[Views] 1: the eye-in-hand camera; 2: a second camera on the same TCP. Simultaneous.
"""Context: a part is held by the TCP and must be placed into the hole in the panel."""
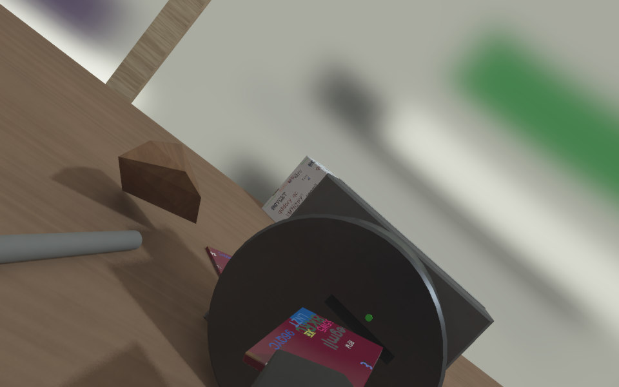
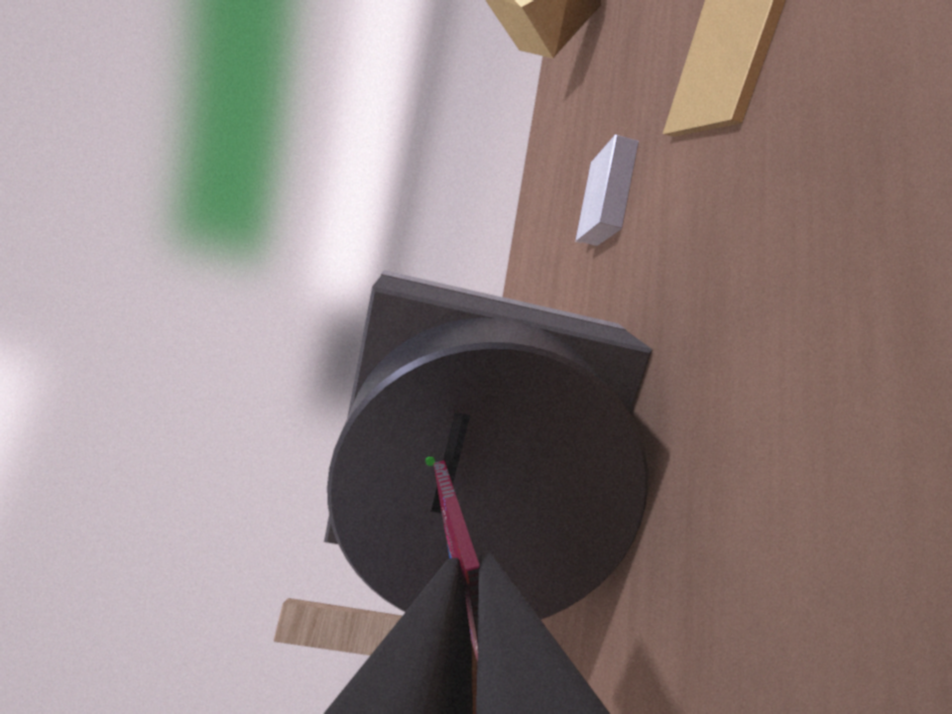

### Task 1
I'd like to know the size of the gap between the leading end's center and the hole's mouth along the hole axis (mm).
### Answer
13.4
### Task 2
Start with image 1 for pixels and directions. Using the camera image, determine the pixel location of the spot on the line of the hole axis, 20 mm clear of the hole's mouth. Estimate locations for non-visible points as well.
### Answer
(347, 347)
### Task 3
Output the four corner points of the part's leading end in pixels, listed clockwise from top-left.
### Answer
(303, 307), (383, 347), (380, 354), (300, 313)
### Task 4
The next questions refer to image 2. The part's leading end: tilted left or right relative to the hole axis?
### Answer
left
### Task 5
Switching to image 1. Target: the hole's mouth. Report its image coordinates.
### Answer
(358, 328)
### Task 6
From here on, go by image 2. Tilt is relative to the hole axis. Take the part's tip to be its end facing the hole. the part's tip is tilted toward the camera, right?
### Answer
yes
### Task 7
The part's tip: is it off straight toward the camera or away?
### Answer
Toward, by 3°.
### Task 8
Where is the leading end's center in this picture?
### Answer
(447, 511)
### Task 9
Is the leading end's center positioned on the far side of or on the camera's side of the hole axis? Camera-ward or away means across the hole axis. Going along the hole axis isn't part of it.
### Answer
far side
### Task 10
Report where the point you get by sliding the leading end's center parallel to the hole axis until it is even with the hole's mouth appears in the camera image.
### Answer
(446, 479)
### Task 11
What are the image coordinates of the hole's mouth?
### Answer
(450, 464)
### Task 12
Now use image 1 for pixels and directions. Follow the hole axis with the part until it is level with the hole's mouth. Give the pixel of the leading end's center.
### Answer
(348, 319)
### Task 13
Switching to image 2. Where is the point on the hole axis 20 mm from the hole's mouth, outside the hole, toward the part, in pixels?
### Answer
(451, 512)
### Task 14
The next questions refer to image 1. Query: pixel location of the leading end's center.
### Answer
(340, 329)
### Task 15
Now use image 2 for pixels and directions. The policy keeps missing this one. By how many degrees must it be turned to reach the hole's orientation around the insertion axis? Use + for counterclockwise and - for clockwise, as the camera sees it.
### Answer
-21°
